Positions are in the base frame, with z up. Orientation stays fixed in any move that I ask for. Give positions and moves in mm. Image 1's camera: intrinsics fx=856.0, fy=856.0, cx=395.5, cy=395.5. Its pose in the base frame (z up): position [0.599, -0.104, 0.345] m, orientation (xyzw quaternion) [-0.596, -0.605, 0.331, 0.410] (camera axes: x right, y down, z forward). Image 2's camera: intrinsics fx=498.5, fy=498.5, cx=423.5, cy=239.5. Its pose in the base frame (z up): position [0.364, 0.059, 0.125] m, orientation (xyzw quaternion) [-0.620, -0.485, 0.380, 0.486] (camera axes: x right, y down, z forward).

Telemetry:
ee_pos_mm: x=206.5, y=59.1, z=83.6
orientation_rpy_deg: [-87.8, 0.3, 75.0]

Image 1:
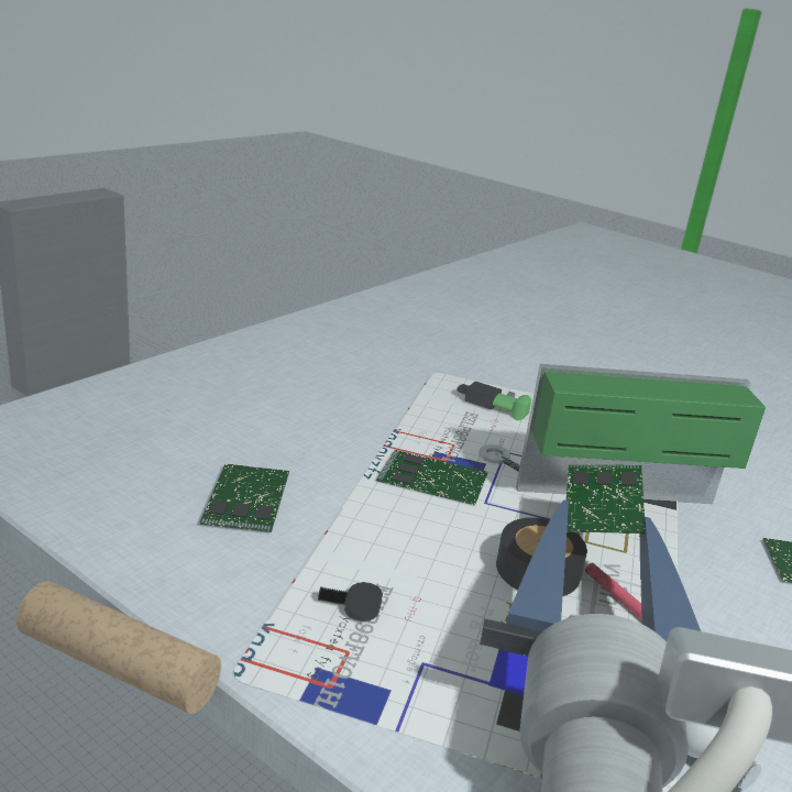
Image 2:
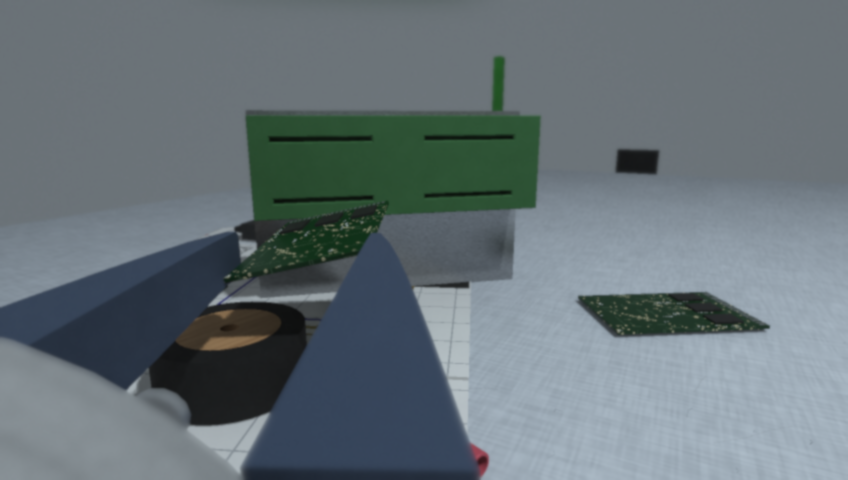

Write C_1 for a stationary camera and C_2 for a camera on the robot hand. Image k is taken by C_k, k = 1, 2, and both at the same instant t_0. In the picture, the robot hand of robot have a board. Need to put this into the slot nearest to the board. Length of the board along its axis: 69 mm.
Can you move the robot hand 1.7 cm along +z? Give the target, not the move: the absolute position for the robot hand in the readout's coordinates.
x=206.5, y=59.1, z=100.6
